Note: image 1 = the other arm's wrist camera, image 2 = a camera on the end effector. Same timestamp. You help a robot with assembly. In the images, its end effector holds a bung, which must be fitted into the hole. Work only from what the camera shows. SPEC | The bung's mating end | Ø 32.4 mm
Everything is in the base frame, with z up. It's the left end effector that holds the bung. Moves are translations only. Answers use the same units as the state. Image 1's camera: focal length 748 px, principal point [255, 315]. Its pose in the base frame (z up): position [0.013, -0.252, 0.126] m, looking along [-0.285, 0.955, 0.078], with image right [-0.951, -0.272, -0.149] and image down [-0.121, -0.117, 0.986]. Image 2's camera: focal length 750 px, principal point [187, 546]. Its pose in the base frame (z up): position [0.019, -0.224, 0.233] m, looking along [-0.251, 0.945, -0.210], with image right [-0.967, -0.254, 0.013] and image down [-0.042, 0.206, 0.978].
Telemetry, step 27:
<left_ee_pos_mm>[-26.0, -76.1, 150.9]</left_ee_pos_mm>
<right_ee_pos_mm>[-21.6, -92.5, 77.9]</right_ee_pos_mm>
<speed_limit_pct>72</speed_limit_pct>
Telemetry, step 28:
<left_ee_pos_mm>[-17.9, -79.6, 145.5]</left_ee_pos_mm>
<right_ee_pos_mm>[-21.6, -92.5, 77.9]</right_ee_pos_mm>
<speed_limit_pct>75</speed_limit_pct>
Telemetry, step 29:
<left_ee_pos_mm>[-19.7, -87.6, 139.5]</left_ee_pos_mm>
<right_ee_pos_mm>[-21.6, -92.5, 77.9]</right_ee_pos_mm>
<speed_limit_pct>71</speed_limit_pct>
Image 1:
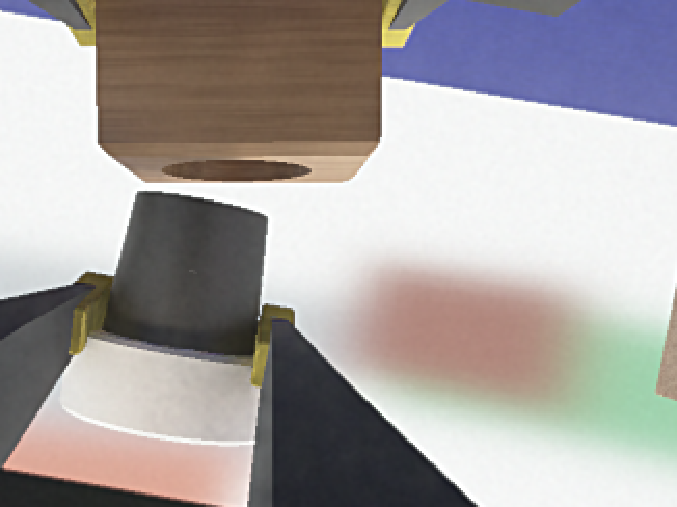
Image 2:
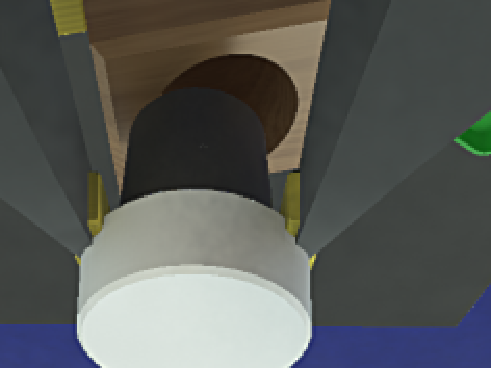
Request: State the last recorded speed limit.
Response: 71%
